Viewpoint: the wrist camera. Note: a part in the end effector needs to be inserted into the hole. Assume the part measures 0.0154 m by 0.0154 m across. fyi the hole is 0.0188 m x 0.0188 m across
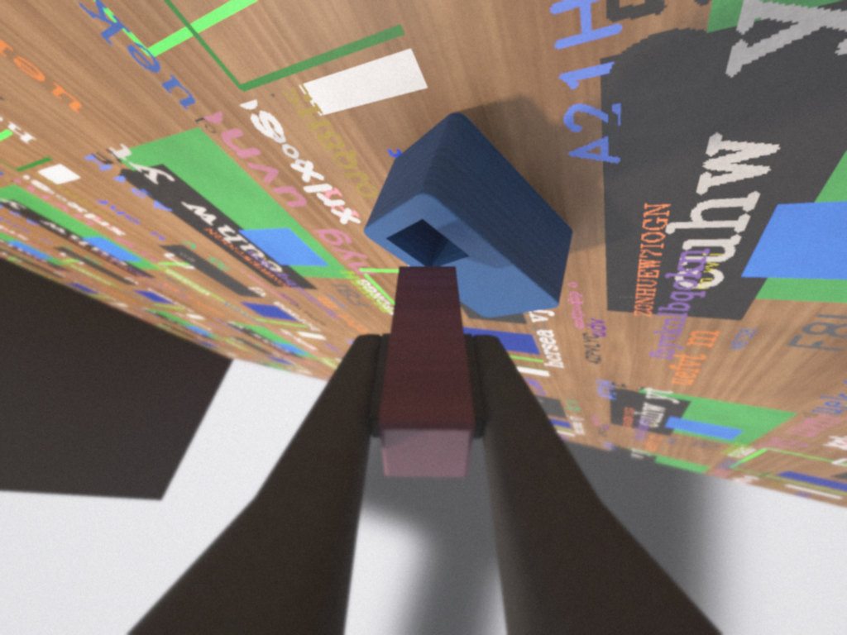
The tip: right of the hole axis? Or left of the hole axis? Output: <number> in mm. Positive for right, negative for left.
+4.2
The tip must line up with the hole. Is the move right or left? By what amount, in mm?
left, 4.2 mm
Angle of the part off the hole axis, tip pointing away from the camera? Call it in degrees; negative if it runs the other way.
+34
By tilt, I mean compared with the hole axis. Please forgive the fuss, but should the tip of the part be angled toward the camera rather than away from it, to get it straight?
Yes
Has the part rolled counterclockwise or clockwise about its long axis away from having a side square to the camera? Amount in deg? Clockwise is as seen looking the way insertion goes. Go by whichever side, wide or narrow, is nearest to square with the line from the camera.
0°
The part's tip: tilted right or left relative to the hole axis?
left
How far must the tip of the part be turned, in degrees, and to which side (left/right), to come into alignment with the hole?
9 degrees, right
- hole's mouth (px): (426, 247)
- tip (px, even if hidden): (427, 288)
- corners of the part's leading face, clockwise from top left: (402, 267), (452, 267), (450, 308), (404, 308)
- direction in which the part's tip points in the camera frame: [0.02, -0.60, 0.80]
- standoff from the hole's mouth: 13.4 mm
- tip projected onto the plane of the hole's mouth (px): (440, 249)
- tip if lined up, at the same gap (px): (413, 285)
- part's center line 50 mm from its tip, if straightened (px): (366, 468)
